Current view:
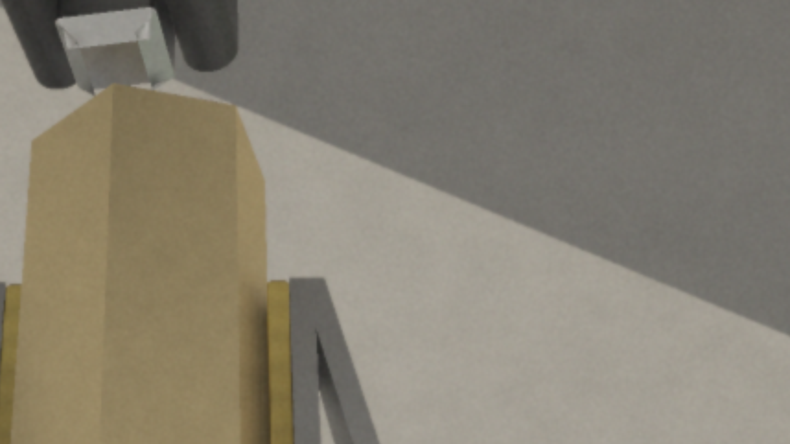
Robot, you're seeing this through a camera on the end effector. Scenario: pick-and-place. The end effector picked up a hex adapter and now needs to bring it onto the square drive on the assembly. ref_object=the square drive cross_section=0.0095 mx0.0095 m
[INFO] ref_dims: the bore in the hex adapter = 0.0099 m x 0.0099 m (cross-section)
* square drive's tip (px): [115, 65]
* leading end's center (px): [150, 158]
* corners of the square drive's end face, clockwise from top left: [64, 40], [147, 30], [164, 90], [84, 99]
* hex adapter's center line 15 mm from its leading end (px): [147, 297]
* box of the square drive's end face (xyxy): [64, 30, 164, 99]
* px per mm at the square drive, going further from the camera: 7.7
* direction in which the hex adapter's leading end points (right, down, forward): [-0.02, -0.87, 0.50]
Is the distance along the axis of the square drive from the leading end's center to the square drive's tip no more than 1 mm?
no
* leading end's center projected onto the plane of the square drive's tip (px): [154, 67]
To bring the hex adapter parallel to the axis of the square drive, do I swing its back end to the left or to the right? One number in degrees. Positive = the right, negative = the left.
-1
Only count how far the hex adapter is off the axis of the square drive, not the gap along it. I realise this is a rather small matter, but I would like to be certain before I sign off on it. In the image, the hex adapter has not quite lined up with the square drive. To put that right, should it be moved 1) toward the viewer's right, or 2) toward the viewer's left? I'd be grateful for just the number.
2
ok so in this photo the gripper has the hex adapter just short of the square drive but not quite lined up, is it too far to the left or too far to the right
too far to the right
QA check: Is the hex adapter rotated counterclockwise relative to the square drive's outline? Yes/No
Yes
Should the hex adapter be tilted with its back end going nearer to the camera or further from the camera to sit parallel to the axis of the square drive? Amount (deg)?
3° nearer
